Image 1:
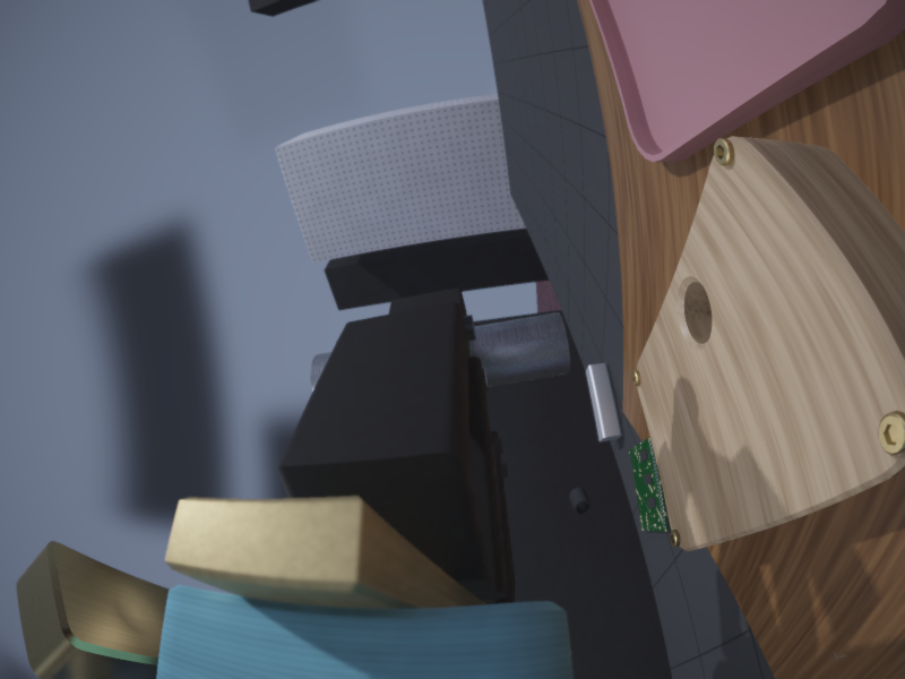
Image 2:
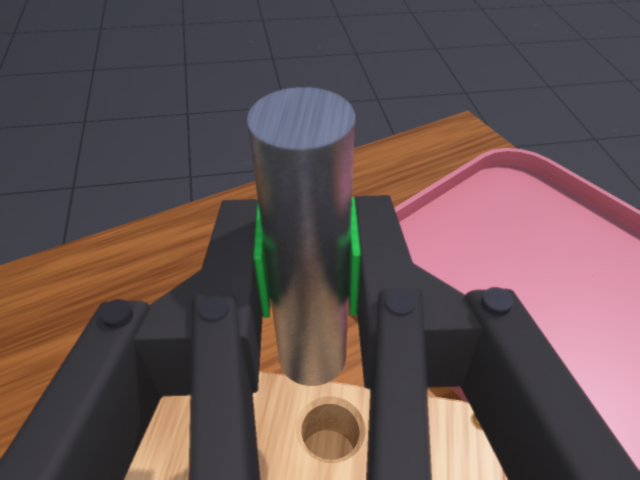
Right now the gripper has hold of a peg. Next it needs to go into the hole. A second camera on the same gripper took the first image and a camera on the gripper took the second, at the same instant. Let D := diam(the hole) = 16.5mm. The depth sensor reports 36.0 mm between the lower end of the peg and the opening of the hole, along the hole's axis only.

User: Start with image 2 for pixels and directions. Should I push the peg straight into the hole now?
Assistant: No. Tilt the peg's back end 3° to the right, pivoting on its tip. Move the peg 6.1 mm to the right and 0.8 mm toward the viewer. Then guide it straight in.

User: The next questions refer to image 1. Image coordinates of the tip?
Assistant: (563, 342)

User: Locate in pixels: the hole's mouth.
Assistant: (693, 313)

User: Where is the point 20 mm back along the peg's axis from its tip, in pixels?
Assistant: (487, 355)

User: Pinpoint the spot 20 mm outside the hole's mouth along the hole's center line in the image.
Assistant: (625, 322)

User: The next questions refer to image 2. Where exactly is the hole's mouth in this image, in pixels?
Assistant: (330, 428)

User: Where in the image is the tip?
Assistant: (312, 355)

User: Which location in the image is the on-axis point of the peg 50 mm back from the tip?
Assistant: (305, 198)

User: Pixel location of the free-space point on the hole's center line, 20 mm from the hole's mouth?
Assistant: (334, 393)

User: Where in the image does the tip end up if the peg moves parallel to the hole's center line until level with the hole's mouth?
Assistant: (309, 423)

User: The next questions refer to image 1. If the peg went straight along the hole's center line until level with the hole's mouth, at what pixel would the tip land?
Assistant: (685, 325)
